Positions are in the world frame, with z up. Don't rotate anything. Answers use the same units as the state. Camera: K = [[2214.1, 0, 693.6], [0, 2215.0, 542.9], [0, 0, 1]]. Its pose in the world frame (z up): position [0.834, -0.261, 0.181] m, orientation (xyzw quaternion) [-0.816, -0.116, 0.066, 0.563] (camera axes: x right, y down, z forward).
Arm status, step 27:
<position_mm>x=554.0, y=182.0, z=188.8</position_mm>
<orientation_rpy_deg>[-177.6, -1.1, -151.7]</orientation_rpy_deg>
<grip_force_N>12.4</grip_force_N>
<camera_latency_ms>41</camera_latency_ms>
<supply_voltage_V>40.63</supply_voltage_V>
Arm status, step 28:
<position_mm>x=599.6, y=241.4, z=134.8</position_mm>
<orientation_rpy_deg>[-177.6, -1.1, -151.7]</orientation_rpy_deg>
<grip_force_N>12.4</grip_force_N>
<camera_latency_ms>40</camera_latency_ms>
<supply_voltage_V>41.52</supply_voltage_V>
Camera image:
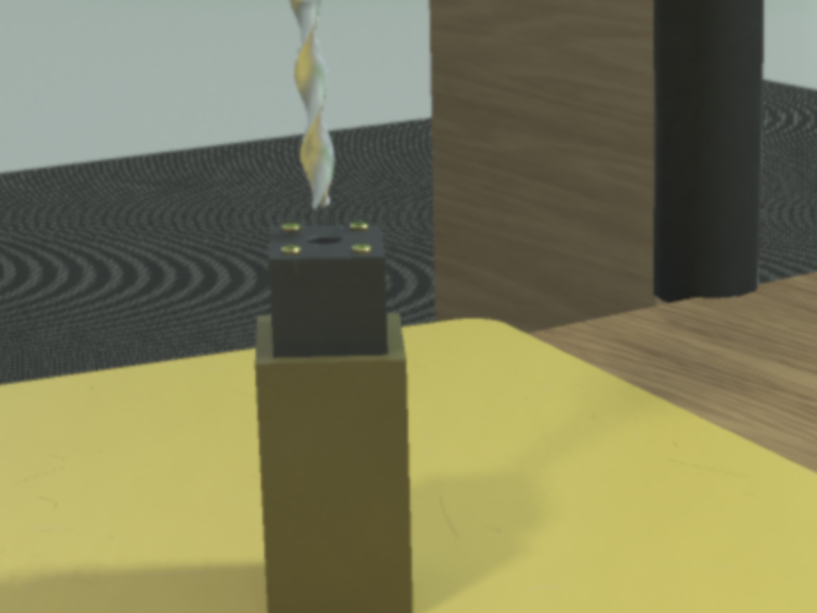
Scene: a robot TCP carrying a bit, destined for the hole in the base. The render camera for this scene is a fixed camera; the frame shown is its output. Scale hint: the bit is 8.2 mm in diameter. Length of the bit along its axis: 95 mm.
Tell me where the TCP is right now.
x=599.6, y=241.4, z=134.8
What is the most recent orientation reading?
[-177.6, -1.1, -151.7]
